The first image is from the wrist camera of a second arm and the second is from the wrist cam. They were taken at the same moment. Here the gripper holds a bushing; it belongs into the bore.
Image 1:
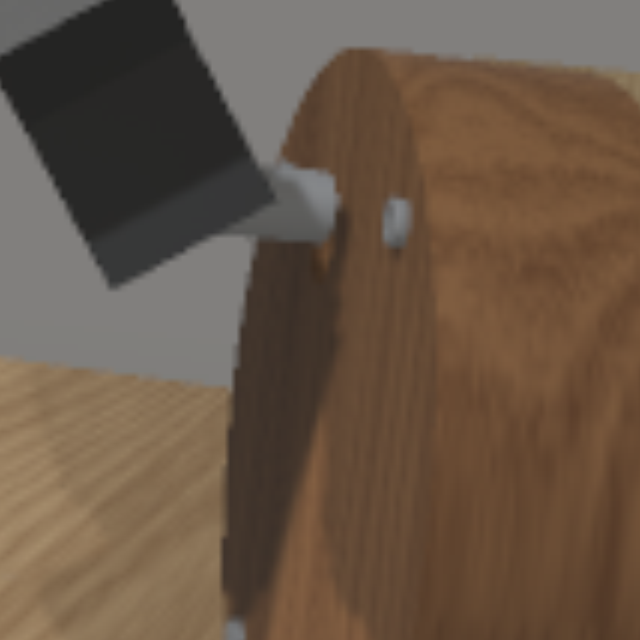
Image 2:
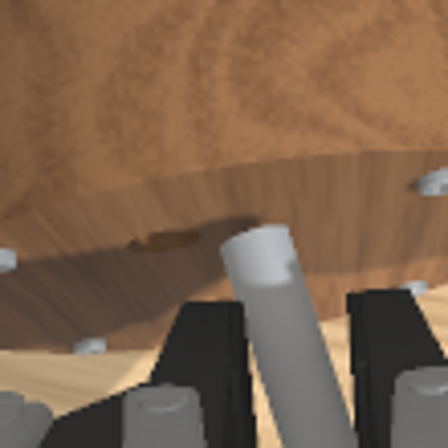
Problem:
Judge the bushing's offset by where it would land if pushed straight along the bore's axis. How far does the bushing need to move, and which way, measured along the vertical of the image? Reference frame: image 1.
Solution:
4.7 mm toward the bottom

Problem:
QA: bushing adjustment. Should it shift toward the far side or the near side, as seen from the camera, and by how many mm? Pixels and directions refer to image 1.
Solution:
Far side, 11.3 mm

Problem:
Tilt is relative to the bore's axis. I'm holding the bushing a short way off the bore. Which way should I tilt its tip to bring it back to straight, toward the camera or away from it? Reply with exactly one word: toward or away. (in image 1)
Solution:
toward

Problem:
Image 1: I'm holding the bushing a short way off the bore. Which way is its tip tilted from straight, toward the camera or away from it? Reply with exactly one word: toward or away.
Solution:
away
